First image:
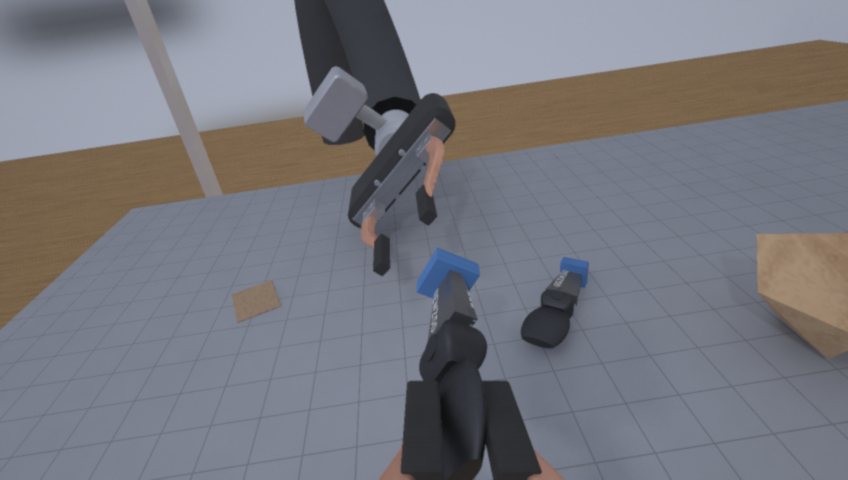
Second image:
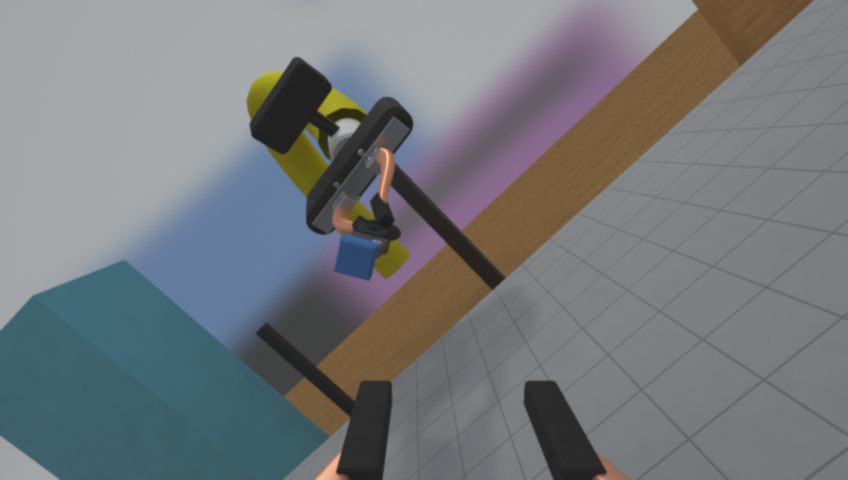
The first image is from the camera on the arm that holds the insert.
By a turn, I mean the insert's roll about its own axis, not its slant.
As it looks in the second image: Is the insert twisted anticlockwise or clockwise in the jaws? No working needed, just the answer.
Anticlockwise
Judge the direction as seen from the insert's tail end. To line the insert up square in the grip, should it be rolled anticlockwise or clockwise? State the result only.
Anticlockwise
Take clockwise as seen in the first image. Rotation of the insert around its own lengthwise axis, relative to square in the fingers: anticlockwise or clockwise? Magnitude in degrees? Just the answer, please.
25° clockwise
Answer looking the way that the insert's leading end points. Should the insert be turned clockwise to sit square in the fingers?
No
